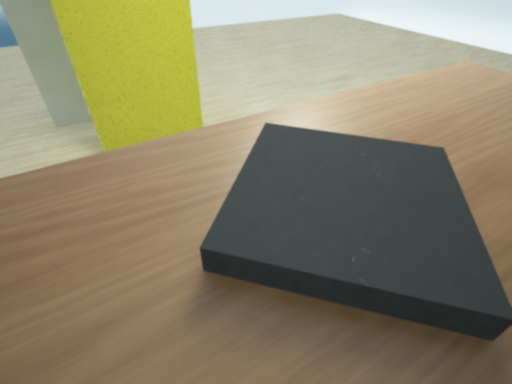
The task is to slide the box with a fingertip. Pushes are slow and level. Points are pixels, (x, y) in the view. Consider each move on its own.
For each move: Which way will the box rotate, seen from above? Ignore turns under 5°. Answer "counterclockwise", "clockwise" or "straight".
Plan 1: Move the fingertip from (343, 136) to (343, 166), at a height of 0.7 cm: straight
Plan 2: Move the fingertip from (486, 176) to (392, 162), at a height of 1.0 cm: counterclockwise
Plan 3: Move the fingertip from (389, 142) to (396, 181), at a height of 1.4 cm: clockwise
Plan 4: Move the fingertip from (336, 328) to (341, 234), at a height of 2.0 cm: straight
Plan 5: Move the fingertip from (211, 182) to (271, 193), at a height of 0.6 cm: straight
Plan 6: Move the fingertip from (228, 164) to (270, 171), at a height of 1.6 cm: straight
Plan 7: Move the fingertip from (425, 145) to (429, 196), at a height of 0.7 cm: clockwise
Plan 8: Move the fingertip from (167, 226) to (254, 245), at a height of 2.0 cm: counterclockwise
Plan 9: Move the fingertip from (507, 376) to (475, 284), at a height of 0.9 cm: counterclockwise
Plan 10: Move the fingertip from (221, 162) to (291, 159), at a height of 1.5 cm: clockwise
